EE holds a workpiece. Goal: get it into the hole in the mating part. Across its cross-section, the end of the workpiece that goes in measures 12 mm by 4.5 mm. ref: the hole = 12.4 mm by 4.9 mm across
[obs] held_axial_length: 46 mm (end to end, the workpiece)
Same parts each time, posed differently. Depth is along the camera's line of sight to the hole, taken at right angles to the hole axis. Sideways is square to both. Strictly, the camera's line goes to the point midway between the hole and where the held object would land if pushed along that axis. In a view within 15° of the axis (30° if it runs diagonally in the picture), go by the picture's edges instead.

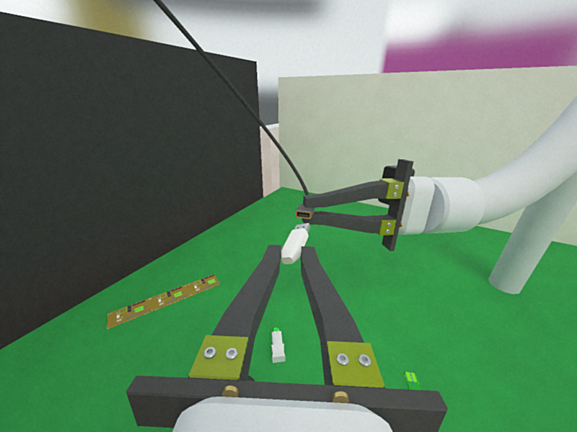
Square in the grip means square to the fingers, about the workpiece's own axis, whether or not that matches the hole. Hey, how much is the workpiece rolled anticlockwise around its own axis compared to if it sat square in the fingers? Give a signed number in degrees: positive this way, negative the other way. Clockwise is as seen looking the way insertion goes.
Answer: 23
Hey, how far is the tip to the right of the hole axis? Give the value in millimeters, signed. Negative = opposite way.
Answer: 5
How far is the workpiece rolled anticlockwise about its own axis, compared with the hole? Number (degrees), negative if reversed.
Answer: 21
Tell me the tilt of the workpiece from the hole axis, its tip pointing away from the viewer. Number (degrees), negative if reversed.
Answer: -12
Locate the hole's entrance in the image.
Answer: (303, 214)

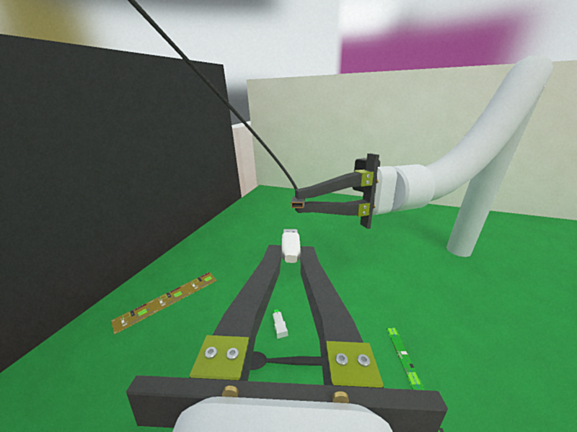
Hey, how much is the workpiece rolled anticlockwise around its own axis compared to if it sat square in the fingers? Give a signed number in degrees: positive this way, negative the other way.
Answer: 0
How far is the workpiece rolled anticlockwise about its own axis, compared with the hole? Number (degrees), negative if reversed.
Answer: -3
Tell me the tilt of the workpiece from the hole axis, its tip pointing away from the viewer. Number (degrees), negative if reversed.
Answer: 2
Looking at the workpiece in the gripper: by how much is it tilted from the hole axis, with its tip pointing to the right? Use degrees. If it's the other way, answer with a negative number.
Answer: -7
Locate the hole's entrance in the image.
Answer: (297, 205)

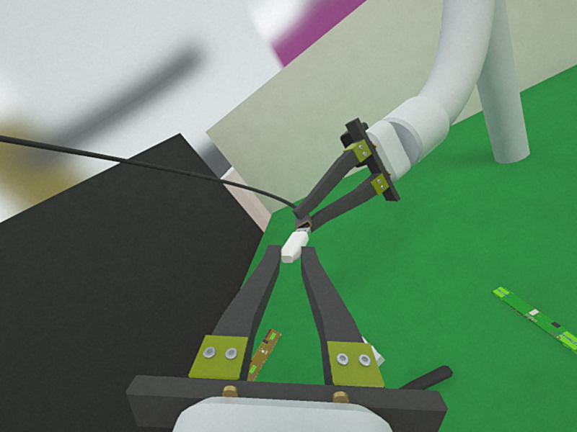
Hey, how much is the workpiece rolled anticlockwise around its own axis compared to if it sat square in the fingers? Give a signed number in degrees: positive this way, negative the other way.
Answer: 16
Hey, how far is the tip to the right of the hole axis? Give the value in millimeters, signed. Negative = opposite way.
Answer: 0
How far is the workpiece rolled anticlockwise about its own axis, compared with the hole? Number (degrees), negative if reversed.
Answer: -20
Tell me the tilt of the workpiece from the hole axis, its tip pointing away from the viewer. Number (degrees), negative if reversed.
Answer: -2
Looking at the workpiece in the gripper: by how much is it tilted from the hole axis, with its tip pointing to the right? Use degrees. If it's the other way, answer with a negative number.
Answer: 17
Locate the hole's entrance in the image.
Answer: (303, 226)

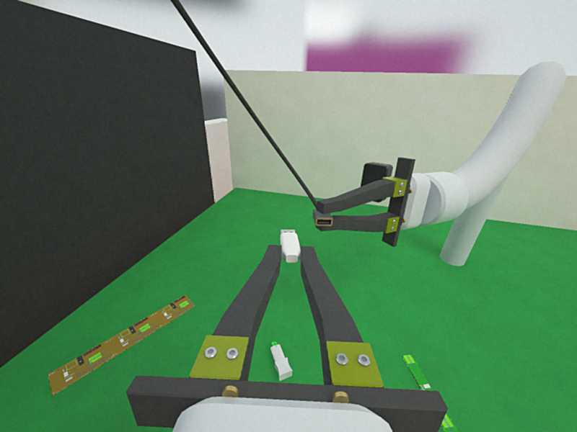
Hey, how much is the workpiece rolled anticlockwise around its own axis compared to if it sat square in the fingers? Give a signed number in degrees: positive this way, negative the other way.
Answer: 0
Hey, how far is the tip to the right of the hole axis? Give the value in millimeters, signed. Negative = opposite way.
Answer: -33
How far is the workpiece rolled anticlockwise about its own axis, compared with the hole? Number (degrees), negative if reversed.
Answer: 0
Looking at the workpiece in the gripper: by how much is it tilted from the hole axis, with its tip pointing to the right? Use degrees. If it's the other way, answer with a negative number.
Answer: -3
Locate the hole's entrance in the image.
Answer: (324, 222)

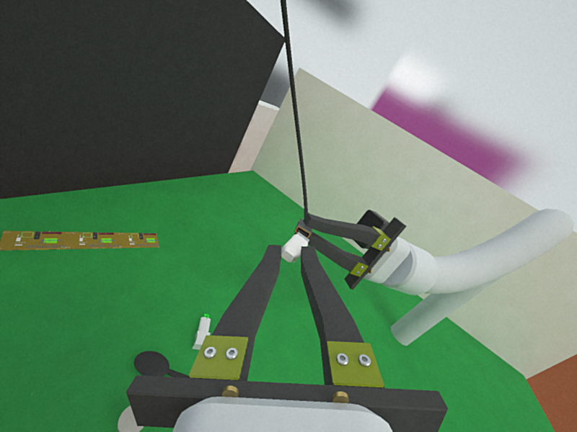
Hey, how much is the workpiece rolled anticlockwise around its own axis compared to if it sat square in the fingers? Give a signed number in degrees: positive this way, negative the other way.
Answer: -31
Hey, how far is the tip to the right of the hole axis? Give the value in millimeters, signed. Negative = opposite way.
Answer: 1
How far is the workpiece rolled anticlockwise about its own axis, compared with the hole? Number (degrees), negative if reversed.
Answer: -2
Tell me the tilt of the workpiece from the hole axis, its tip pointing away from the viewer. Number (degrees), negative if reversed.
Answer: 3
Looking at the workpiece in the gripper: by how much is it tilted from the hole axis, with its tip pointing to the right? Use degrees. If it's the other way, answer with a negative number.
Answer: 9
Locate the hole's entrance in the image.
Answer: (302, 232)

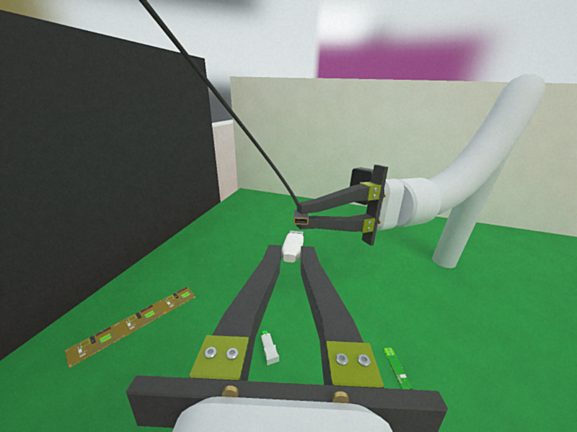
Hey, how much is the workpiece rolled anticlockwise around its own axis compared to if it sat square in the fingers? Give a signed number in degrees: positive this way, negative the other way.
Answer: 0
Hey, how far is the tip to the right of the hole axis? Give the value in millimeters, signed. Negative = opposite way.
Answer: -4
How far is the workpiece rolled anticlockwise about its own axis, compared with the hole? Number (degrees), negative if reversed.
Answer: 0
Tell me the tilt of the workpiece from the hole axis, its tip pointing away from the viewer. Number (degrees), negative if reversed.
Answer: 3
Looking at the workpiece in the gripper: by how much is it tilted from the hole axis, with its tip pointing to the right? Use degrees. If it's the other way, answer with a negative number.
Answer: 7
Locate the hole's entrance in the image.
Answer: (301, 221)

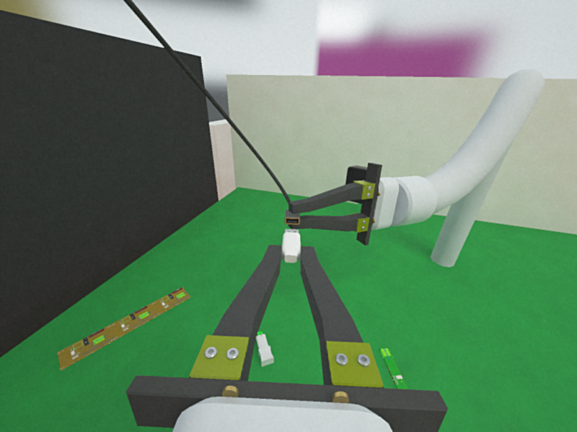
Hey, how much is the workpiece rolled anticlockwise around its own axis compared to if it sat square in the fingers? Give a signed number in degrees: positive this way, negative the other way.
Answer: 0
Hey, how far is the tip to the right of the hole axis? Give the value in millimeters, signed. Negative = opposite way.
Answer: 0
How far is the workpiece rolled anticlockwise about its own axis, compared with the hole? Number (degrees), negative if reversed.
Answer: 0
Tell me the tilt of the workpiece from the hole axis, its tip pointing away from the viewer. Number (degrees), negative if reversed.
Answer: 0
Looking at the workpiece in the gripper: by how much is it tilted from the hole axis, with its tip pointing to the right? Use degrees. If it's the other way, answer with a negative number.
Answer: 0
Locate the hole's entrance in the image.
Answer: (292, 221)

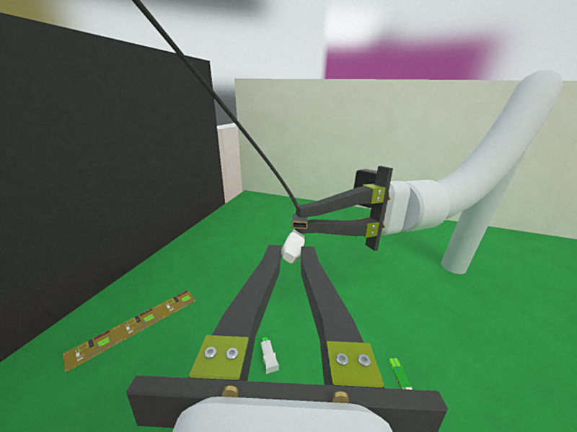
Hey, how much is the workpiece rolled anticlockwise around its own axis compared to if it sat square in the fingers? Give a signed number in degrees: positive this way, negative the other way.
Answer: -30
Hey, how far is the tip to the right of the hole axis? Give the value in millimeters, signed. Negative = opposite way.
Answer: -1
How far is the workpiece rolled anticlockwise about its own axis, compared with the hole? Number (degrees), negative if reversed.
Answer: -29
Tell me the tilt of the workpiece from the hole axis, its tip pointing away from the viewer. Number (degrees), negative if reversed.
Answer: 4
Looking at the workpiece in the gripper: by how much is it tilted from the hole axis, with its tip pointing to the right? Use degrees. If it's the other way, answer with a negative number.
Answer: 7
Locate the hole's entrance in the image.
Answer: (299, 225)
